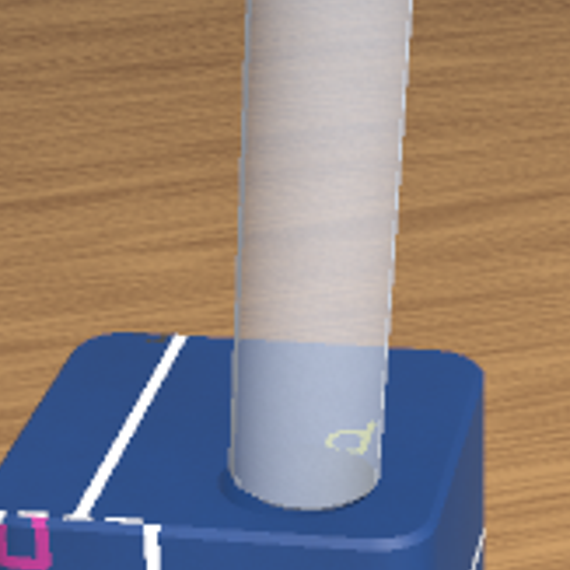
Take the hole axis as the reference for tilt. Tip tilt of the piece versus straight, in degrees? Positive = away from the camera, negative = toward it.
+4°
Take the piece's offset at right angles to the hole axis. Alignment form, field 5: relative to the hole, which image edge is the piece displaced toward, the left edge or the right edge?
Right edge
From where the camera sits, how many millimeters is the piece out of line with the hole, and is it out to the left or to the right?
1.0 mm, to the right
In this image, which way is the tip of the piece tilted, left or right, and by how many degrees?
Left, 4 degrees
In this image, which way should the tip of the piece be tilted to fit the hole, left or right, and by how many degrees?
Right, 4 degrees
